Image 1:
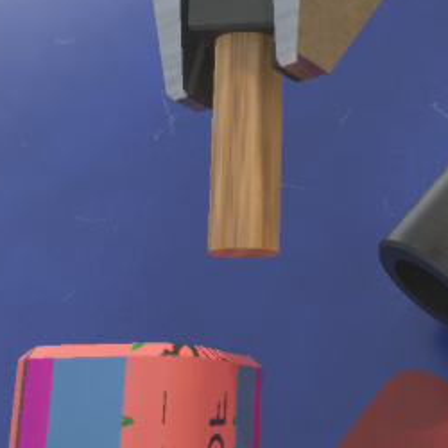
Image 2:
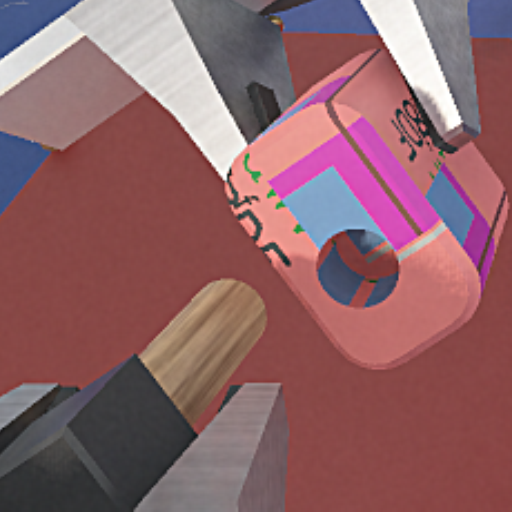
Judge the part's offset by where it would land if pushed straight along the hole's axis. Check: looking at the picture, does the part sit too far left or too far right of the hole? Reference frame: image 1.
Too far right
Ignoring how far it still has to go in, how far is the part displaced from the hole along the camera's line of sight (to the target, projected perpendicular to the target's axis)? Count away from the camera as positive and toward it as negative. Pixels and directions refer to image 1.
-9.2 mm
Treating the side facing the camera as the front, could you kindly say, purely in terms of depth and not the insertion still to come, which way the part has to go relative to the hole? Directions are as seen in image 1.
Toward the back
